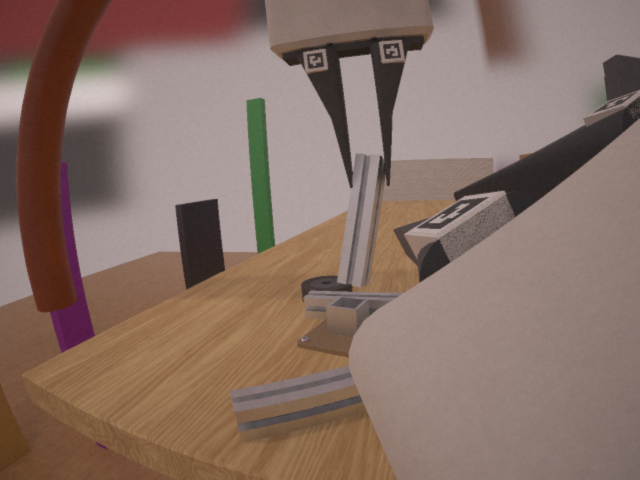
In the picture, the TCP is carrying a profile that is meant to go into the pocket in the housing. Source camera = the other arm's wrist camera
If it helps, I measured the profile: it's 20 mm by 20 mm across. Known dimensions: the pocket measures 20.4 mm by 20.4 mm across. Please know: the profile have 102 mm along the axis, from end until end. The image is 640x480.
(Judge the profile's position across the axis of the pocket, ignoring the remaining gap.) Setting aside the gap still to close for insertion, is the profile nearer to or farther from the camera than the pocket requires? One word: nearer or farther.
farther
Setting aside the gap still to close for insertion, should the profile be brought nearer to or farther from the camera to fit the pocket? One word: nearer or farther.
nearer
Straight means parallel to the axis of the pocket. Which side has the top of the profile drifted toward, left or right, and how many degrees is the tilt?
Right, 11°
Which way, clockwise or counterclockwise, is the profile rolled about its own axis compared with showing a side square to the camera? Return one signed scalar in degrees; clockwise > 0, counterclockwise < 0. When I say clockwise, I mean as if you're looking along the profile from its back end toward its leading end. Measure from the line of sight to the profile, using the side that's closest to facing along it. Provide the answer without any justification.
+21
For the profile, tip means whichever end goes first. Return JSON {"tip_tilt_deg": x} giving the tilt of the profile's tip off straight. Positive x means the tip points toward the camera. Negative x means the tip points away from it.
{"tip_tilt_deg": 7}
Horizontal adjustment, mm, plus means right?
-5.1 mm
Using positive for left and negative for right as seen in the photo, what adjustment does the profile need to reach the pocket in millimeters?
+5.1 mm
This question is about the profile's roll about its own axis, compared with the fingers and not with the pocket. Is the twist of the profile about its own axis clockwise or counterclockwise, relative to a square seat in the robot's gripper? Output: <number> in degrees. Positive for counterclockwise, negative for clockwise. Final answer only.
-17
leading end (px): (353, 283)
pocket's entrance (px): (347, 302)
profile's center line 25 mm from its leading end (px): (358, 252)
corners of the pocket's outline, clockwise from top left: (330, 305), (341, 297), (364, 299), (354, 308)
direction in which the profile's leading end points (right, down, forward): [-0.14, 0.99, 0.06]
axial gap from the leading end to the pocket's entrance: 0.0120 m
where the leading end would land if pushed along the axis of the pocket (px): (354, 297)
